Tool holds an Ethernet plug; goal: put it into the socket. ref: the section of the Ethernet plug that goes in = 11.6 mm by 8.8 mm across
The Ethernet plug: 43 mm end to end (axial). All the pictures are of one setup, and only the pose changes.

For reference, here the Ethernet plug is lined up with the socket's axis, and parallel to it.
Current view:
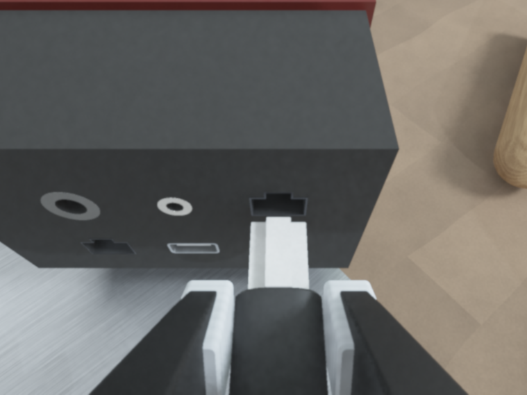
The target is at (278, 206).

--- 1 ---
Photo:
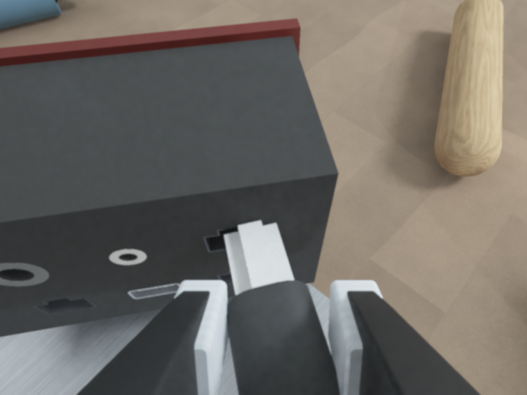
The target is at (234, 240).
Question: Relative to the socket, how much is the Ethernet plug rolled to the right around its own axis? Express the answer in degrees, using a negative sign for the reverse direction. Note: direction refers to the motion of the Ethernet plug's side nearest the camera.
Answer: 0
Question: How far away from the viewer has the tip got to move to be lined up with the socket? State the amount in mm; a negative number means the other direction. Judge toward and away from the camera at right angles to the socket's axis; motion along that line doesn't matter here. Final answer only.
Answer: 2.5
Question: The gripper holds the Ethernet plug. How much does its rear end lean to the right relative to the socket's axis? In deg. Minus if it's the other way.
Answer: 5
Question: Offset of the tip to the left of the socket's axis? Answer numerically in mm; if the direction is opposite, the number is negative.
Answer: -4.0
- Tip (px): (251, 236)
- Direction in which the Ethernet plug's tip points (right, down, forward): [-0.25, -0.72, 0.64]

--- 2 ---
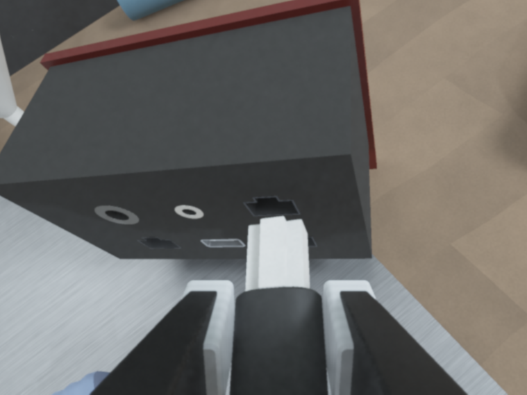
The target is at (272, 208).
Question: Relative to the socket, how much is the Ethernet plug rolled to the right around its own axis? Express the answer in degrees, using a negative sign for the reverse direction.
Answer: 2
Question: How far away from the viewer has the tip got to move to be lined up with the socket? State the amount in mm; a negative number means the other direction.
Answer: 8.4
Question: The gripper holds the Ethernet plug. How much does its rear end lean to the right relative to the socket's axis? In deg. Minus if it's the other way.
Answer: 5
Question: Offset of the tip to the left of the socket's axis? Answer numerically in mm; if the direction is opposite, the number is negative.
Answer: -2.0
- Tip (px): (278, 228)
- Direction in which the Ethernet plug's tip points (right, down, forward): [0.00, -0.83, 0.56]
